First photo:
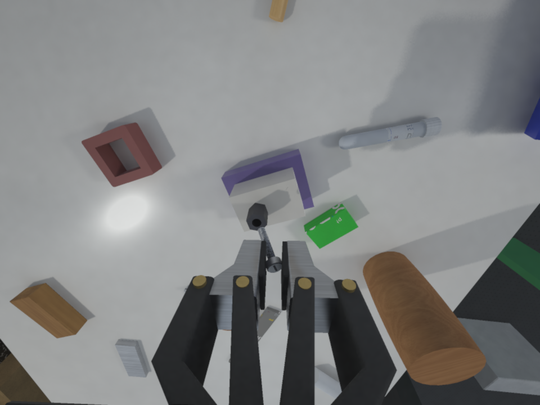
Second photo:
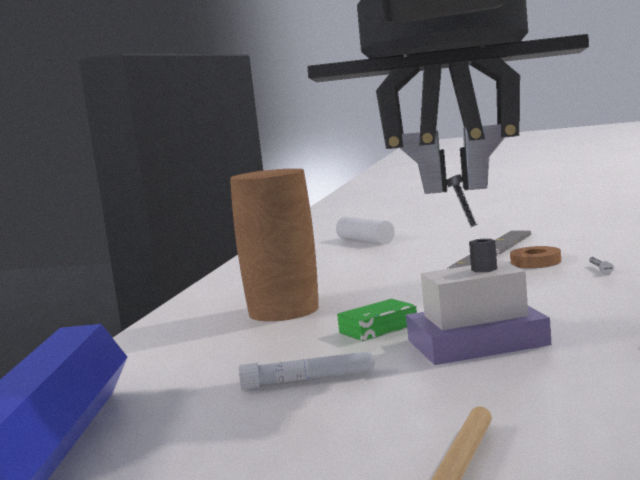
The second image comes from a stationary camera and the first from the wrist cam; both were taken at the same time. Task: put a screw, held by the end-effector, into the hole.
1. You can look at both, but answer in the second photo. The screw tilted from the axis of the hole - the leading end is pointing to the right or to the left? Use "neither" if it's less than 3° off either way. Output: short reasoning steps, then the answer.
Leading end at (474, 226)
20 mm back along its center line: (457, 186)
If it were straight, that would be at (470, 183)
The difference has a component of 14.1 px to the left
At about 2.21 px/mm, that's 14.1 / 2.21 = 6.4 mm
Its rear end leans asin(6.4 / 20) = 19° that way, so its leading end points to the right
So: right
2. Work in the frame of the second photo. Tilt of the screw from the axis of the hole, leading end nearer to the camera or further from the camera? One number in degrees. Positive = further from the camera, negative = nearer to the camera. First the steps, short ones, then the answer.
If it were straight, the screw would be seen about 79° from end-on
It's seen about 92° from end-on
Its rear end leans 92 - 79 = 13° further from the camera, so its leading end points nearer to the camera
So: -13
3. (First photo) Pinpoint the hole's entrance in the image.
(256, 222)
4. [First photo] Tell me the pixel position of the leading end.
(261, 229)
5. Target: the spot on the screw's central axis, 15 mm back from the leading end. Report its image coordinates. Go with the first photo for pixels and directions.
(269, 251)
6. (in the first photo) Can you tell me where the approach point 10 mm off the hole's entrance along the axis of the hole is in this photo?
(255, 233)
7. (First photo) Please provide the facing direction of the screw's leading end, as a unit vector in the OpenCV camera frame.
[-0.28, -0.63, 0.72]
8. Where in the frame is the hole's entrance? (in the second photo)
(482, 240)
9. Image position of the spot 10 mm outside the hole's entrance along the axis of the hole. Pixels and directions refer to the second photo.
(480, 219)
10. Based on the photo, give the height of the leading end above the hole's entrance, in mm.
7.2
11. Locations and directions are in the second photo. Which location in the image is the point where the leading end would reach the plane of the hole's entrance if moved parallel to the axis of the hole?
(475, 241)
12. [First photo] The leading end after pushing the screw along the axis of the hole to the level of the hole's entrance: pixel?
(262, 222)
